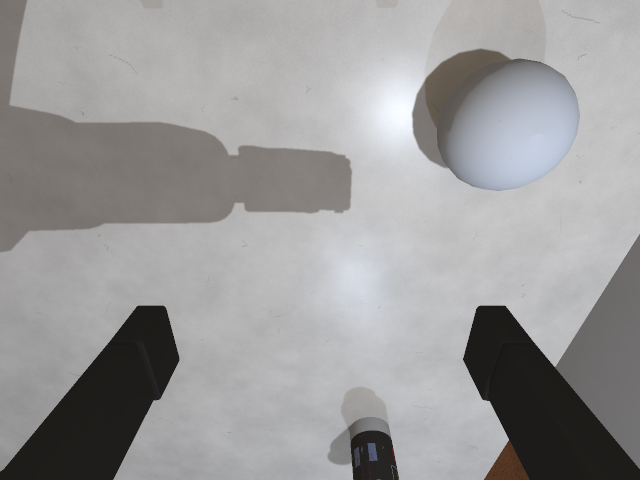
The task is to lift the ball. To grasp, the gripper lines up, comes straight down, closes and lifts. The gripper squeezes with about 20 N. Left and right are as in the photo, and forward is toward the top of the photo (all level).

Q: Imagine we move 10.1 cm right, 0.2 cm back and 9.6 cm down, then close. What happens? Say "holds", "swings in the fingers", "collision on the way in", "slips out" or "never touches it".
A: never touches it
